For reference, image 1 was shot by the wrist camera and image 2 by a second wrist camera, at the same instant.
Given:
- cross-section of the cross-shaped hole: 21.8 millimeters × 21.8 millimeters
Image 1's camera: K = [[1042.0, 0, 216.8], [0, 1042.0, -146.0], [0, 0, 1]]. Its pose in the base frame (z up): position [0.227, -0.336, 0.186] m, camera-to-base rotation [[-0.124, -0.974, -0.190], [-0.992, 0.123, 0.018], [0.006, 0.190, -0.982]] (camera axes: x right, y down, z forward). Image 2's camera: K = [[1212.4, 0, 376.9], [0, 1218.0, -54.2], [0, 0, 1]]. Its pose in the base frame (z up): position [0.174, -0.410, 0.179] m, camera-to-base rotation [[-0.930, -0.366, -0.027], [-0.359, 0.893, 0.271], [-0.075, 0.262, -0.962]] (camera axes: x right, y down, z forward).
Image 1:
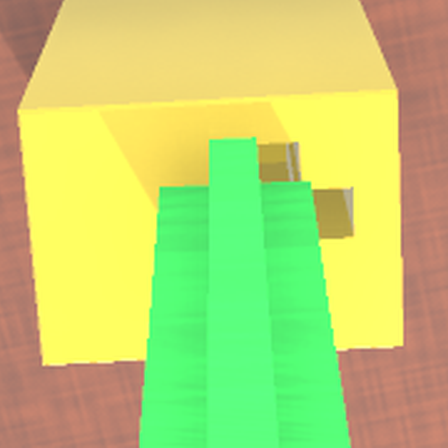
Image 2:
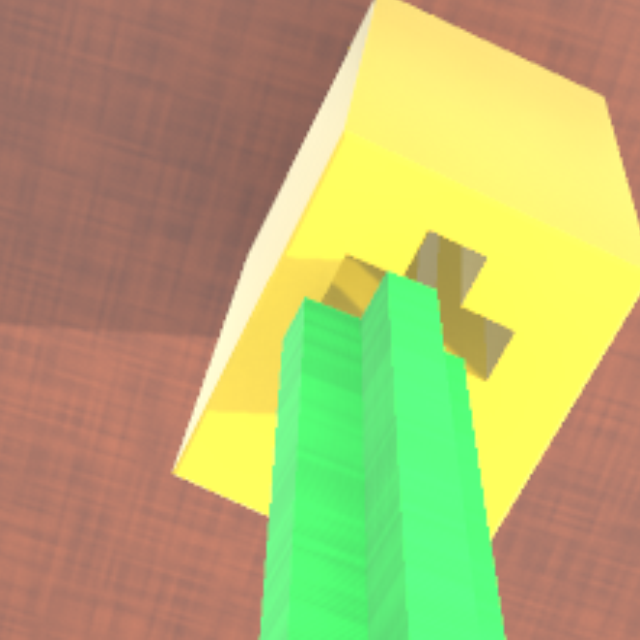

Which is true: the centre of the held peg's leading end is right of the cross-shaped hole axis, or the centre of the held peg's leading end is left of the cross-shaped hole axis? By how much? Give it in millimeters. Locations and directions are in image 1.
left, 5.2 mm
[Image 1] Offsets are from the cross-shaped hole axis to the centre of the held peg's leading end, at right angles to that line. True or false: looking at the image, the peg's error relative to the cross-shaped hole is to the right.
False
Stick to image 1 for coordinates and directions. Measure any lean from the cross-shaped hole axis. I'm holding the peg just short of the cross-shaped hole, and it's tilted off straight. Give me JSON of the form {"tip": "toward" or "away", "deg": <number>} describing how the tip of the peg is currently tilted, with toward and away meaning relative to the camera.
{"tip": "toward", "deg": 7}
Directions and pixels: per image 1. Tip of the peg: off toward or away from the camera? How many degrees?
Toward, 7°
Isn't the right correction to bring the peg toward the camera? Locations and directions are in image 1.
No
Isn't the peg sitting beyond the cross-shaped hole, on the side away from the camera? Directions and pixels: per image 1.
No
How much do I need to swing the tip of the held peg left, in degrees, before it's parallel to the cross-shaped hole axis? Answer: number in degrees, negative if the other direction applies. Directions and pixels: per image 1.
1
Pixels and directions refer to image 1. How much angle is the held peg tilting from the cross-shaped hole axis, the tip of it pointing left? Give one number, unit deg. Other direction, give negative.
-1
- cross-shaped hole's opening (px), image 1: [274, 216]
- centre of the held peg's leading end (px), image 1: [235, 203]
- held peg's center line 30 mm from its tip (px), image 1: [241, 374]
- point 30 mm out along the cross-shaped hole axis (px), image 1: [291, 361]
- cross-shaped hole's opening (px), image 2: [417, 318]
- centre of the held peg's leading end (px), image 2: [373, 349]
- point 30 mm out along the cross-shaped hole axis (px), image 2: [403, 497]
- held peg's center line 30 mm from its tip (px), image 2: [381, 552]
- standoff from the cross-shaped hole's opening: 1.4 mm
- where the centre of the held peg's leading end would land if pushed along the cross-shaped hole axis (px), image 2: [374, 342]
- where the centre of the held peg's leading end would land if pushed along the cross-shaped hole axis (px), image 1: [235, 198]
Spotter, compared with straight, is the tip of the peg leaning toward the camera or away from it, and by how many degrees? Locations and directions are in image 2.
Toward the camera, 3°
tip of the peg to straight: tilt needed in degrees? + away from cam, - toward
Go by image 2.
+3°
